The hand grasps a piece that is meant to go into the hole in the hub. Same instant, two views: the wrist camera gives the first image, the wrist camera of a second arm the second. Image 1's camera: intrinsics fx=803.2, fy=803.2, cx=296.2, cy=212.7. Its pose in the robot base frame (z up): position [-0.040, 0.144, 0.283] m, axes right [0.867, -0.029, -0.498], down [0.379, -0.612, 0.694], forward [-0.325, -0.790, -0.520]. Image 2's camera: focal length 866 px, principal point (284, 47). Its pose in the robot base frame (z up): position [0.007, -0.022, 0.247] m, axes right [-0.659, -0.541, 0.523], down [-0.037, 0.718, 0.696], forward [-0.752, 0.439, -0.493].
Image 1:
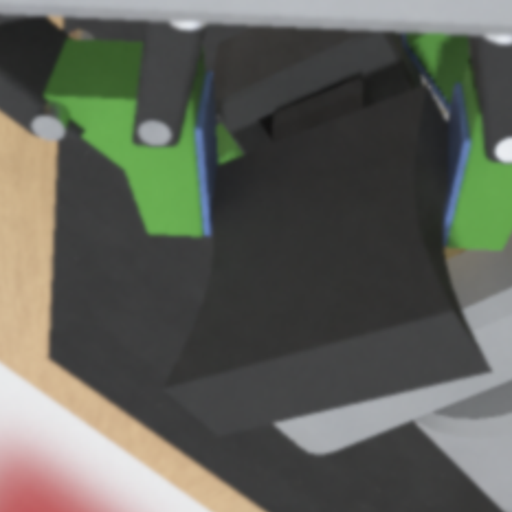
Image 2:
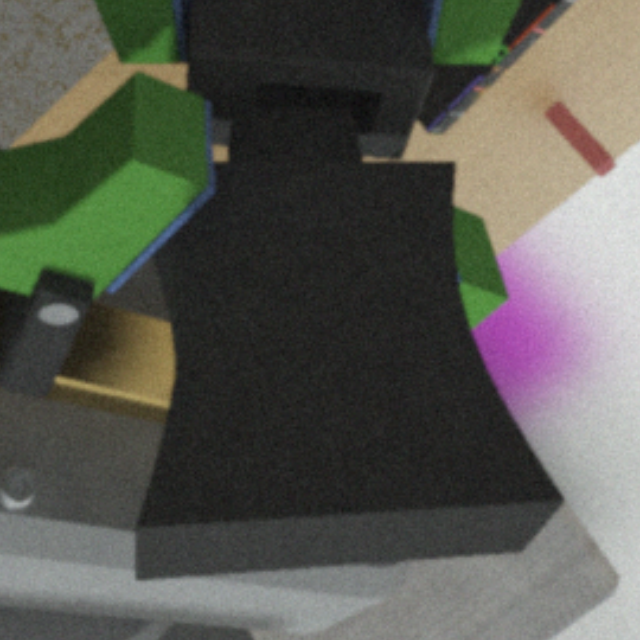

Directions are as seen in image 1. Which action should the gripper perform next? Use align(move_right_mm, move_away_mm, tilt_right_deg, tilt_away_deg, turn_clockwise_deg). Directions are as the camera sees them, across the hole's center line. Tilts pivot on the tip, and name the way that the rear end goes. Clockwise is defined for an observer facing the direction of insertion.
align(-3.0, 3.2, 3, -6, 0)
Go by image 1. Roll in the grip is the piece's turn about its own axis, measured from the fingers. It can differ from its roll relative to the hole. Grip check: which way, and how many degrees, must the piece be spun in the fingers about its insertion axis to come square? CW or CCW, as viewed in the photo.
CW 30°
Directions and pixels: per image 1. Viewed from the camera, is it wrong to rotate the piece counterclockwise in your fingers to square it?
Yes
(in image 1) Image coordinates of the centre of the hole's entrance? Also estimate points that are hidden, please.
(313, 119)
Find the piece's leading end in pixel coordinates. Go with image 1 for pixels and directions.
(329, 112)
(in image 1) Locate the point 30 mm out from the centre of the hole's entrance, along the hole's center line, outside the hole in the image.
(317, 228)
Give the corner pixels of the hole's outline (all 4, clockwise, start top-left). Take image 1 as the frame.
(257, 119), (345, 79), (368, 120), (283, 157)
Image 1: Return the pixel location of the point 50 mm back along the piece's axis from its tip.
(323, 346)
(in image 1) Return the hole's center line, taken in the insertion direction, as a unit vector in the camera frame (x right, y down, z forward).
[-0.01, -0.65, 0.76]
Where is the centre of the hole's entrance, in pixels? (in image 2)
(316, 109)
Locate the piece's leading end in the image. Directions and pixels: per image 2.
(288, 129)
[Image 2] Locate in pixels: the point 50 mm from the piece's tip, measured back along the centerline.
(338, 485)
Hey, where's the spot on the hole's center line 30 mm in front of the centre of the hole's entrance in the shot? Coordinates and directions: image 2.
(323, 295)
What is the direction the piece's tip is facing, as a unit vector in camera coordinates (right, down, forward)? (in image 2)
[-0.10, -0.67, 0.74]
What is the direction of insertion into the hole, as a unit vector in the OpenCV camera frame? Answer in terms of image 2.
[0.00, -0.71, 0.70]
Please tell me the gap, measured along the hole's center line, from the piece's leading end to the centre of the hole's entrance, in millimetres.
3 mm
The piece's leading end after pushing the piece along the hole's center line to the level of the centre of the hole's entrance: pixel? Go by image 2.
(288, 114)
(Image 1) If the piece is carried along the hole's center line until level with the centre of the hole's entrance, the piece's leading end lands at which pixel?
(328, 104)
